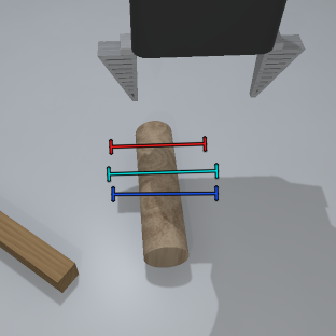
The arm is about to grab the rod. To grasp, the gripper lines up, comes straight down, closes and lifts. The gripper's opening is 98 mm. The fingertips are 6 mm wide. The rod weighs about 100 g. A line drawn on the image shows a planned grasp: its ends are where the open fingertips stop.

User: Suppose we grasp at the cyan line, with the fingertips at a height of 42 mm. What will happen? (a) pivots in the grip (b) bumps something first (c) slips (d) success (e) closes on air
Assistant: e
